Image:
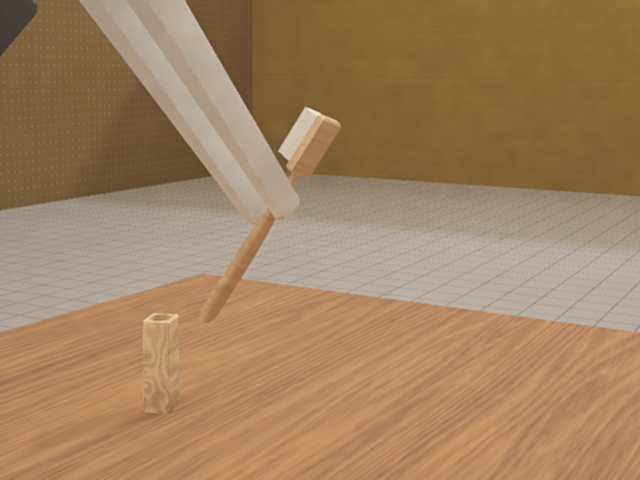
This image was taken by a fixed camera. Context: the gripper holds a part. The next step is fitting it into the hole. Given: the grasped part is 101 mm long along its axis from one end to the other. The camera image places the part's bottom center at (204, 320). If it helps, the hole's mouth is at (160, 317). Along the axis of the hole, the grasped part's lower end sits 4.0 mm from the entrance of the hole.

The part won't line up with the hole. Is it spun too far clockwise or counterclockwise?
It's spun 37° too far clockwise.
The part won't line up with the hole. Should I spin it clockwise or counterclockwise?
Spin it 37° counterclockwise.
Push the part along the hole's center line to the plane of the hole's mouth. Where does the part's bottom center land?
(204, 330)
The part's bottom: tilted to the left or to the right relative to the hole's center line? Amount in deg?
Left, 30 degrees
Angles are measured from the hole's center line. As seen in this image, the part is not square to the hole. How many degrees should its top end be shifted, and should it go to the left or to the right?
30 degrees, to the left
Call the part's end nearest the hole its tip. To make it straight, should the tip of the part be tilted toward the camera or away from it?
The tip should be tilted 12° toward the camera.
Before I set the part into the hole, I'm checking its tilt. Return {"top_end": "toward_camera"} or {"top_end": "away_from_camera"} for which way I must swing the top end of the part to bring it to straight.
{"top_end": "away_from_camera"}
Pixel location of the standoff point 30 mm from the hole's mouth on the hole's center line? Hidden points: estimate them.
(159, 250)
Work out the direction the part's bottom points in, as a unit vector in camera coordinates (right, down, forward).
[-0.53, 0.81, 0.25]
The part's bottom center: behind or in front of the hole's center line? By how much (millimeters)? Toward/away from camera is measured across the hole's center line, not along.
In front, 23.1 mm
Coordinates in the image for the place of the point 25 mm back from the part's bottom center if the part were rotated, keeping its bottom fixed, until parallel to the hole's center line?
(204, 262)
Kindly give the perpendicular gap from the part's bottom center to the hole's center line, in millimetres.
29.6 mm
